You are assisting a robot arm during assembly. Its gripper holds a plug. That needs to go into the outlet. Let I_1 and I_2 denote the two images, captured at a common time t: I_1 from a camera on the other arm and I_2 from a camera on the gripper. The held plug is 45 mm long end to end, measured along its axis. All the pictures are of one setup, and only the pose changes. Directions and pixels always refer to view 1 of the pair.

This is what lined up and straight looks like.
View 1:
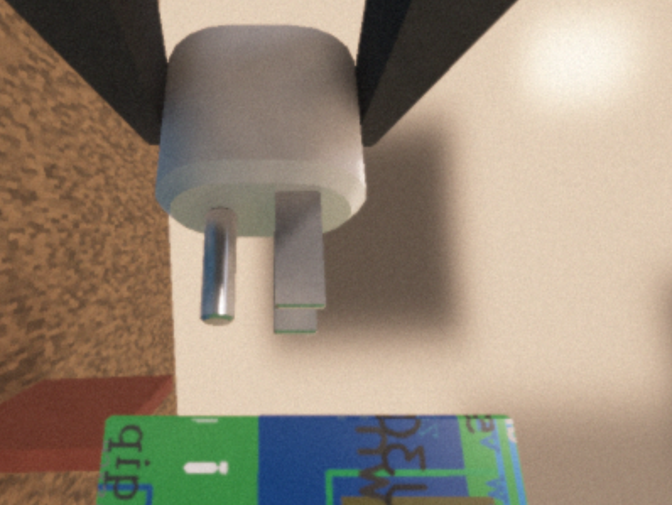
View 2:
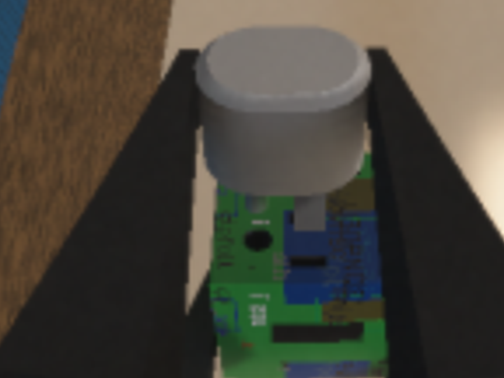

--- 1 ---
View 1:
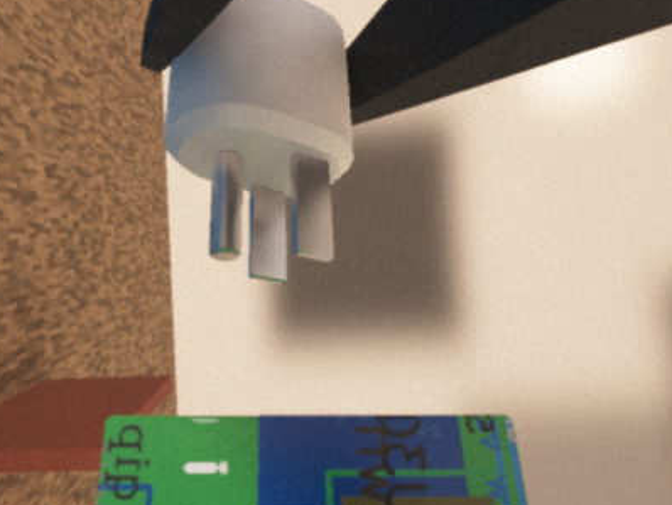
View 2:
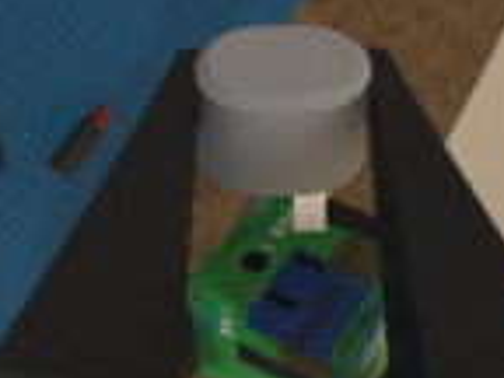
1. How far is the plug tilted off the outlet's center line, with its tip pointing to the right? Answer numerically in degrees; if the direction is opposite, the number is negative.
0.0
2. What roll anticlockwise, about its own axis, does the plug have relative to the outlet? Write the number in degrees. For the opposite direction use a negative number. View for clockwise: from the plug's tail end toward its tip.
30.8
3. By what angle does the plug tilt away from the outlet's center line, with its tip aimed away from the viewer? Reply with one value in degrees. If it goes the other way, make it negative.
1.9
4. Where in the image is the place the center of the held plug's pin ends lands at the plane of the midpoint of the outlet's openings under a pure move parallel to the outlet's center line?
[259, 429]
